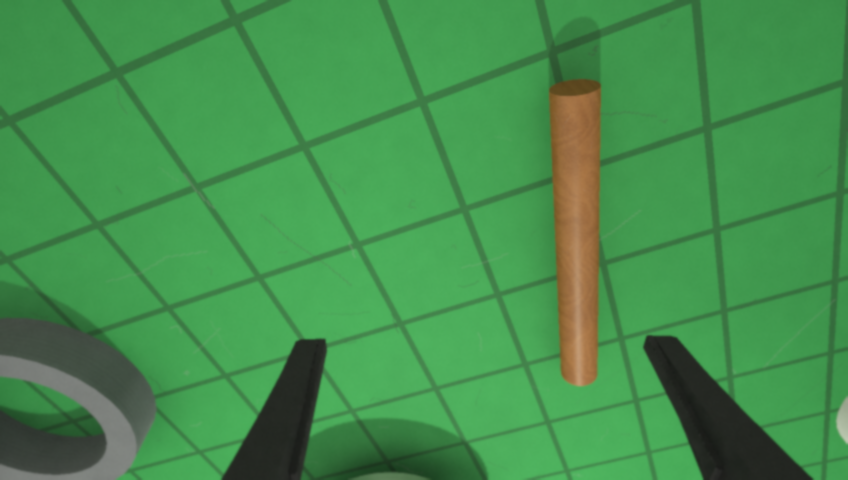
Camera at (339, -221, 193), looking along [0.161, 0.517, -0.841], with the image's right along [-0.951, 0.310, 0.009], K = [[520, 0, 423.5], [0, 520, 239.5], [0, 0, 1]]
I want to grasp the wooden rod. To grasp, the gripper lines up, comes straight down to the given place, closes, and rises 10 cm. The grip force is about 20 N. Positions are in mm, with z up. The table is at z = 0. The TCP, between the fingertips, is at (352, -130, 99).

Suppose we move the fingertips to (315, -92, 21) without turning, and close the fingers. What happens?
The fingers miss it, and close on air.

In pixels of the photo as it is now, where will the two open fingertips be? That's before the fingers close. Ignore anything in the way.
(480, 249) and (676, 247)

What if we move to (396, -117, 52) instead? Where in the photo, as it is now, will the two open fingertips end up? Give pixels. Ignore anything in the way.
(246, 303) and (470, 301)

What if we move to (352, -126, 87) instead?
(339, 323) and (628, 320)
